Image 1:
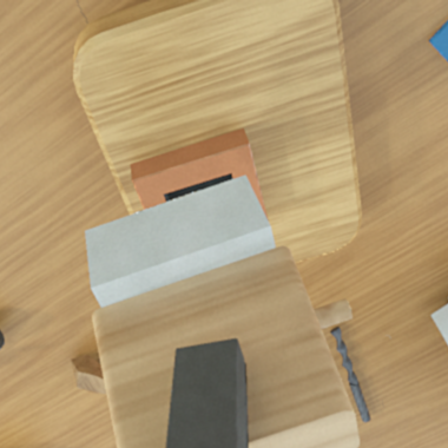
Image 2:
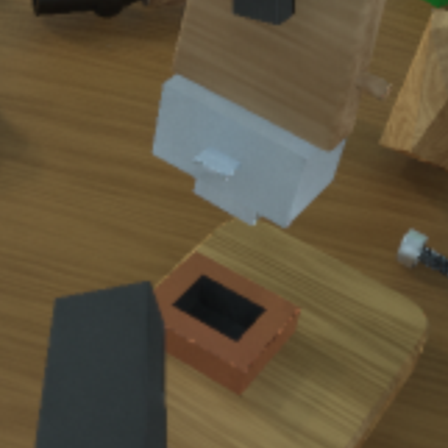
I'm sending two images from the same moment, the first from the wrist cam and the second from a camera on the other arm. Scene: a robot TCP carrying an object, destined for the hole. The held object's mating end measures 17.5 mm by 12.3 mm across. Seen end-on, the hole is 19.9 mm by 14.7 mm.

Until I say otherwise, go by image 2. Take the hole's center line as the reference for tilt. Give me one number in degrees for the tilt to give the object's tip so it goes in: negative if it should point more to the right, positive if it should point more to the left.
-3°
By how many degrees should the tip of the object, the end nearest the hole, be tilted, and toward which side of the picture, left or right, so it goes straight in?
3° to the right
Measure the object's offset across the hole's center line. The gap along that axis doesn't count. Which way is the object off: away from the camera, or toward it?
away
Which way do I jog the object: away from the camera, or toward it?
toward
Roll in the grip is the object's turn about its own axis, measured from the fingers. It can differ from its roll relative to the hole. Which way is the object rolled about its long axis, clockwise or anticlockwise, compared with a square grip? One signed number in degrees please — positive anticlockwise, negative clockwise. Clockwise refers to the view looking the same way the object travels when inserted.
0
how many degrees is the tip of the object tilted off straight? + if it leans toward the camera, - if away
-2°
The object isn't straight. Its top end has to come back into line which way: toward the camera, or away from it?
away
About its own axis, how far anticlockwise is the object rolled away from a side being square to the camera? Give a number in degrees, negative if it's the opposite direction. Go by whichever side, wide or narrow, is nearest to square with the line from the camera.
-23
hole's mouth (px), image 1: (204, 205)
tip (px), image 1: (174, 221)
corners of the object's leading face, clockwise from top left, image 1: (133, 213), (199, 190), (212, 229), (150, 250)
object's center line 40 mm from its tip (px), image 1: (205, 328)
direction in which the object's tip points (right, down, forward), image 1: [-0.21, -0.68, 0.70]
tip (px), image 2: (235, 198)
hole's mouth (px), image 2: (219, 307)
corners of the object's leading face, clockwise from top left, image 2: (195, 193), (220, 171), (275, 202), (251, 225)
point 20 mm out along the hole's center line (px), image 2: (229, 249)
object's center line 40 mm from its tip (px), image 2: (268, 65)
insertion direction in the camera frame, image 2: [-0.07, 0.65, 0.76]
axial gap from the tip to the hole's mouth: 23.8 mm
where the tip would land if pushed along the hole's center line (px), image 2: (223, 266)
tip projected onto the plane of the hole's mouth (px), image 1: (165, 172)
